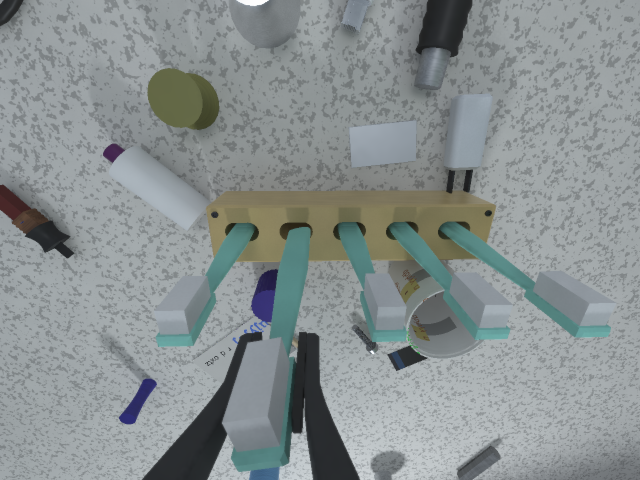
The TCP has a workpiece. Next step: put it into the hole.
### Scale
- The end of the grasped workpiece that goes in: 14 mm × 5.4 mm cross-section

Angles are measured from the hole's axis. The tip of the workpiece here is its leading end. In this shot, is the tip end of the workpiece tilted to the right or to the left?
It's tilted to the right.
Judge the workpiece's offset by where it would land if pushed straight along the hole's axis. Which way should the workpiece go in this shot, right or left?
It should go left.
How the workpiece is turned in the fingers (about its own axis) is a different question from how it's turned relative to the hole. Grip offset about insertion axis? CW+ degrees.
-12°
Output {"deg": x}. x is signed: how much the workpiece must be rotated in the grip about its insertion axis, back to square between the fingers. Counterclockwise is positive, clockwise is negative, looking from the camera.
{"deg": -12}
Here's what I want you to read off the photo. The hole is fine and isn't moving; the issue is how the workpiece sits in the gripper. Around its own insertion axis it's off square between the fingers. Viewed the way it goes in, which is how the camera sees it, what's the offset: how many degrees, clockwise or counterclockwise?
12 degrees counterclockwise
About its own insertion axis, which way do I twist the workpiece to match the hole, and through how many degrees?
Clockwise, through 12 degrees.
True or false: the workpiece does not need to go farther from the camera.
False
